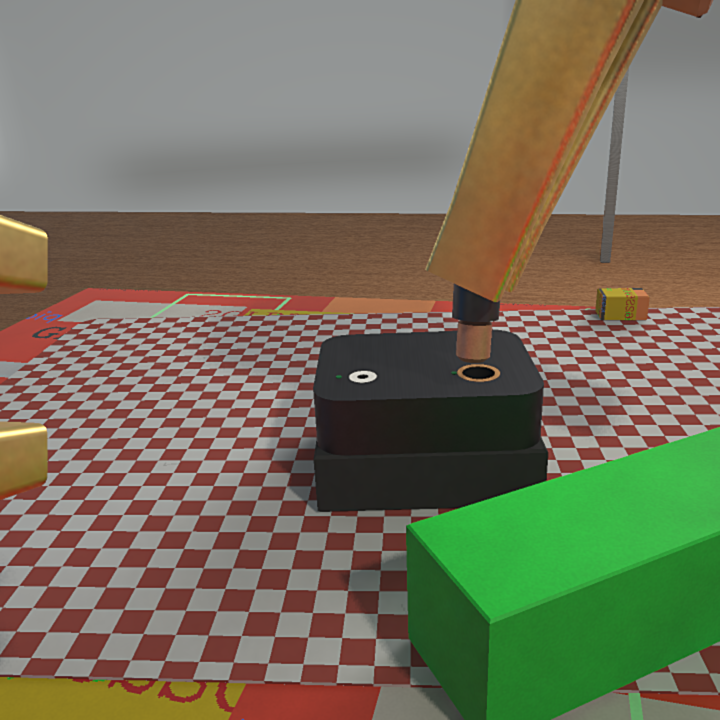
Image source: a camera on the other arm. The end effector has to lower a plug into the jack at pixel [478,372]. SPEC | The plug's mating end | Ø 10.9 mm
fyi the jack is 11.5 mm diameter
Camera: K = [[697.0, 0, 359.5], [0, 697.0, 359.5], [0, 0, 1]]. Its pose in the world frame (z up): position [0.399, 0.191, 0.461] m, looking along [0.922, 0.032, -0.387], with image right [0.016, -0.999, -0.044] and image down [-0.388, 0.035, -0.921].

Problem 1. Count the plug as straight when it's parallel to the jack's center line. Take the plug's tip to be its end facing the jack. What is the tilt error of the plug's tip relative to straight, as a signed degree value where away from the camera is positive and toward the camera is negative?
-10°
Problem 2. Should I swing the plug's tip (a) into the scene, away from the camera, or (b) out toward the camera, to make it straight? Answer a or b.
a
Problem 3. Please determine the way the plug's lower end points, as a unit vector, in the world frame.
[-0.16, 0.06, -0.99]
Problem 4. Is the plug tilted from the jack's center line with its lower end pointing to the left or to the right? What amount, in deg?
2° left
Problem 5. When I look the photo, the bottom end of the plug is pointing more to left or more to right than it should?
left
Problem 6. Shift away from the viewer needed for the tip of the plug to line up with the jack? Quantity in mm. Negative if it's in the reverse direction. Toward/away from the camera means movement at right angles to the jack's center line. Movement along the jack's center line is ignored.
15.9
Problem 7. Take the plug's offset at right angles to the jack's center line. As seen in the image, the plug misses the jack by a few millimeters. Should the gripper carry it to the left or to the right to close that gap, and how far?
To the right, 2.1 mm
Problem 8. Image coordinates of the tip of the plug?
[472, 360]
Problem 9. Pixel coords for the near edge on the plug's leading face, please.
[472, 363]
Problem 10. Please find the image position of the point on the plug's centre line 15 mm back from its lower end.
[475, 314]
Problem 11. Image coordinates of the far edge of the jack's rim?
[478, 366]
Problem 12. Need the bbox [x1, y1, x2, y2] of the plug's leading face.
[460, 357, 484, 363]
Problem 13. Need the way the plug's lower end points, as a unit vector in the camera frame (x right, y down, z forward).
[-0.02, 0.97, 0.24]
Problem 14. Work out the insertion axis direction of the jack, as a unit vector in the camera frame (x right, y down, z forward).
[0.04, 0.92, 0.39]
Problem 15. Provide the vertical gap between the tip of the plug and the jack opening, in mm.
11.5
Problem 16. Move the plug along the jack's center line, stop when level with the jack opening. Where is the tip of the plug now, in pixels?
[471, 392]
